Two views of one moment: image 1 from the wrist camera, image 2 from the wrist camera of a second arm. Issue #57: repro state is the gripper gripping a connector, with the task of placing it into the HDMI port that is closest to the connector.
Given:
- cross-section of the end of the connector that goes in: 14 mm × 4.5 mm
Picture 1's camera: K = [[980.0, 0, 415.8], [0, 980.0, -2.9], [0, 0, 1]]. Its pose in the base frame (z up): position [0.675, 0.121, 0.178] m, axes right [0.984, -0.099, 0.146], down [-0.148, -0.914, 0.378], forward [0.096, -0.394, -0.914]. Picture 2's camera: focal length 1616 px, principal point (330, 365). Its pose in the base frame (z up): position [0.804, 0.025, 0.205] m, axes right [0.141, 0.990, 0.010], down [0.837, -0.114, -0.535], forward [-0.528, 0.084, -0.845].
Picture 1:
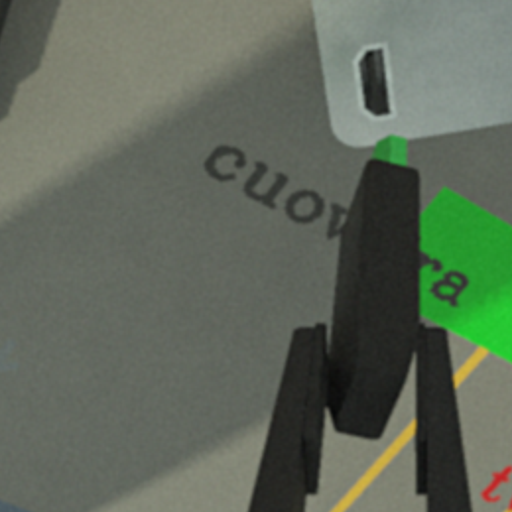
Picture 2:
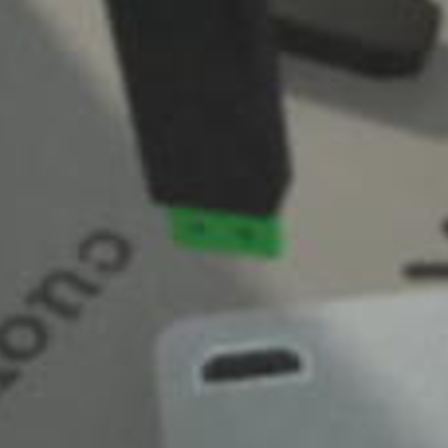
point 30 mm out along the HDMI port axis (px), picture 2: (243, 236)
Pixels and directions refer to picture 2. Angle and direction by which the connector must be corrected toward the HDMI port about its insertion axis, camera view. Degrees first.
23° counterclockwise
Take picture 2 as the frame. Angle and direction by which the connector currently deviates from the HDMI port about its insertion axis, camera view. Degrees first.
23° clockwise
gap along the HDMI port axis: 2.67 cm
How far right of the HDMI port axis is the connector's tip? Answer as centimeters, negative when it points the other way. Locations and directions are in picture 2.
-0.16
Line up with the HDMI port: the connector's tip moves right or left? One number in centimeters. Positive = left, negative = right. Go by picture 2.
-0.16
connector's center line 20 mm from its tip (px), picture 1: (377, 250)
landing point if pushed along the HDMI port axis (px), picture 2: (239, 355)
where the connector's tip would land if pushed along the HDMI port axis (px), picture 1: (365, 91)
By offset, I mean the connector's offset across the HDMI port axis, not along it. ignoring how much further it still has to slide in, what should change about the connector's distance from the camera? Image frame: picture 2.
make it closer
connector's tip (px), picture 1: (381, 167)
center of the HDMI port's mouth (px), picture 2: (251, 364)
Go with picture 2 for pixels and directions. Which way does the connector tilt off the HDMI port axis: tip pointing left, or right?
right
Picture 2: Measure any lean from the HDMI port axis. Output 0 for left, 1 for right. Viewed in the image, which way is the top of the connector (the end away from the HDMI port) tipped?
0
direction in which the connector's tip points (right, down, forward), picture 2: [0.08, 0.65, 0.76]
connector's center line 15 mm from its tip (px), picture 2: (215, 154)
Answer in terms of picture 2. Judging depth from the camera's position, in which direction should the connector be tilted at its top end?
Toward the camera's position
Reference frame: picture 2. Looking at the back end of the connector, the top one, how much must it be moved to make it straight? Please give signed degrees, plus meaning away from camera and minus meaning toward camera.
-9°
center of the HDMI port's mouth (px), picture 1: (374, 83)
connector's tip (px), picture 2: (231, 242)
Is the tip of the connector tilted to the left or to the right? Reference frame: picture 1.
The tip is tilted to the right.
